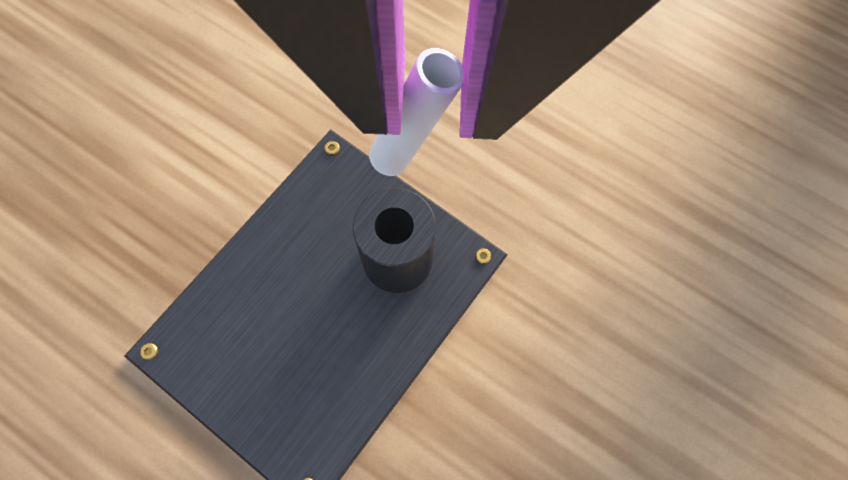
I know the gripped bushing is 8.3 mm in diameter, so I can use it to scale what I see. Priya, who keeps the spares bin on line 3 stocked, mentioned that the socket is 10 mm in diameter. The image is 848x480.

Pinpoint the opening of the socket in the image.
[394, 225]
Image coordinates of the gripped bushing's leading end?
[389, 157]
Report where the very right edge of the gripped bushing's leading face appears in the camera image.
[408, 158]
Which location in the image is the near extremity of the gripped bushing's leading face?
[390, 175]
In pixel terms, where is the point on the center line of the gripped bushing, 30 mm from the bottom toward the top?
[437, 76]
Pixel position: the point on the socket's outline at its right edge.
[413, 223]
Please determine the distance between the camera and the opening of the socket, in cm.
14.7 cm
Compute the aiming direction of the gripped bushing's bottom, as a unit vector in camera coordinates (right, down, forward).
[-0.31, 0.30, 0.90]
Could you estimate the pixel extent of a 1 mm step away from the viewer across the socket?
3.7
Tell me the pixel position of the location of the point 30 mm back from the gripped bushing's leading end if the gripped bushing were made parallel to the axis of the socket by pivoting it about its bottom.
[380, 72]
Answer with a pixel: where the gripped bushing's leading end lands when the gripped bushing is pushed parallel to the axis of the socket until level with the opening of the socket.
[394, 208]
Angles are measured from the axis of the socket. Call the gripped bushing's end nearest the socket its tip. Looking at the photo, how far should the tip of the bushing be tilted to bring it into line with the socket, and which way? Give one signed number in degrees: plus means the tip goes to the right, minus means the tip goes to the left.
17°
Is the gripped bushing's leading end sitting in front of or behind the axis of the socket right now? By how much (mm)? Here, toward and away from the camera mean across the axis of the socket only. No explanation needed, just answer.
Behind, 4.6 mm
